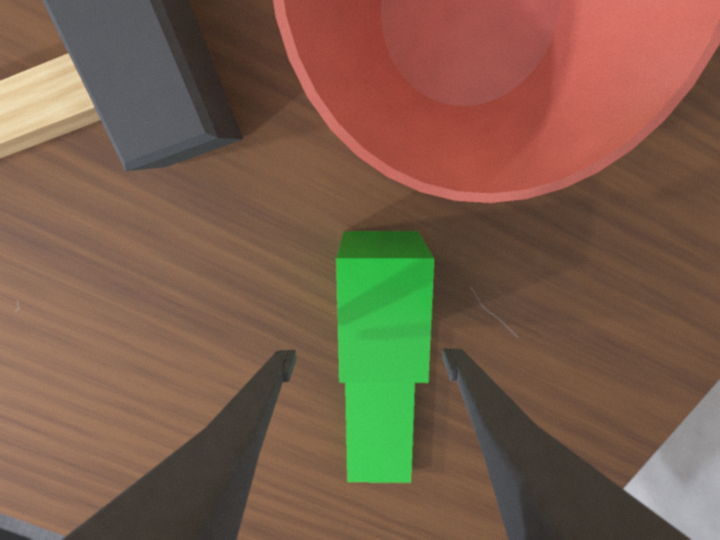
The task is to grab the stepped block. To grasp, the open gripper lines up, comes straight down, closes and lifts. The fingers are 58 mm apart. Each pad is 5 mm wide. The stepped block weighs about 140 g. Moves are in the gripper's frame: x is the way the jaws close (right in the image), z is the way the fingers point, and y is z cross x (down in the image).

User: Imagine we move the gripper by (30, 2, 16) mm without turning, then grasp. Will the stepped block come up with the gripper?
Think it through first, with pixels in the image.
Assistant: Open fingertips: (371, 340) and (505, 338)
Their height above the table: 49 mm
Way in: a finger hits the stepped block at (370, 347).
Answer: No.

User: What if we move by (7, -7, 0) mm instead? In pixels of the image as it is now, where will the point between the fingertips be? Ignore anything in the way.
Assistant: (387, 338)
